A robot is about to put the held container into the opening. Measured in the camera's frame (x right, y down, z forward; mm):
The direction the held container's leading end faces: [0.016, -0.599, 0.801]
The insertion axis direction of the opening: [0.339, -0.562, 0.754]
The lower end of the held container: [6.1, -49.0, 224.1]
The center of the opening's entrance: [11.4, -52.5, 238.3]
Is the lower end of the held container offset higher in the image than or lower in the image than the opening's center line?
higher

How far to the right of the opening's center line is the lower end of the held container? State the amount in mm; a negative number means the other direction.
-0.4

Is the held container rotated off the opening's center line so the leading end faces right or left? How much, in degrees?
19° left
